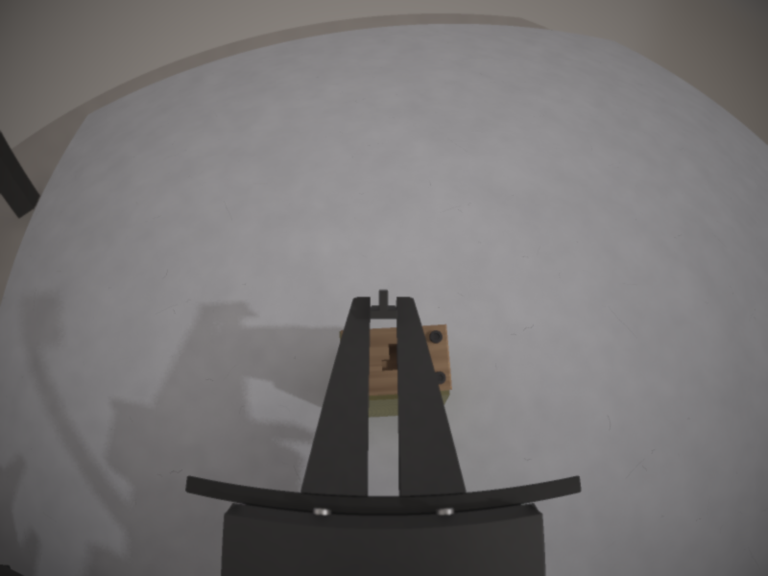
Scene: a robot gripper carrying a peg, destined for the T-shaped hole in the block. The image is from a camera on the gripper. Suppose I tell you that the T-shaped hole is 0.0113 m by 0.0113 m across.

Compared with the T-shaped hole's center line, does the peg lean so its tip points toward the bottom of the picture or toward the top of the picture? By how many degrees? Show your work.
Tip at (383, 301)
20 mm back along its center line: (383, 303)
If it were straight, that would be at (384, 287)
The difference has a component of 15.2 px toward the bottom of the picture
At about 2.58 px/mm, that's 15.2 / 2.58 = 5.9 mm
Its tail end leans asin(5.9 / 20) = 17° that way, so its tip points toward the top of the picture
Answer: 17° up

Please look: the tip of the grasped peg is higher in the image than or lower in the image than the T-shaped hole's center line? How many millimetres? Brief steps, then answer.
Tip at (383, 301), T-shaped hole at (394, 356)
Gap along the axis ≈ 1.5 mm
Pushed straight in, it lands at (383, 302)
Its miss has a component of 54.9 px toward the top of the picture
Scale that way ≈ 2.3 px/mm
Offset = 54.9 / 2.3 = 23.9 mm
Answer: 23.9 mm higher
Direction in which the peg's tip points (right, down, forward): [0.00, -0.01, 1.00]
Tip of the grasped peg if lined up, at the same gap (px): (394, 356)
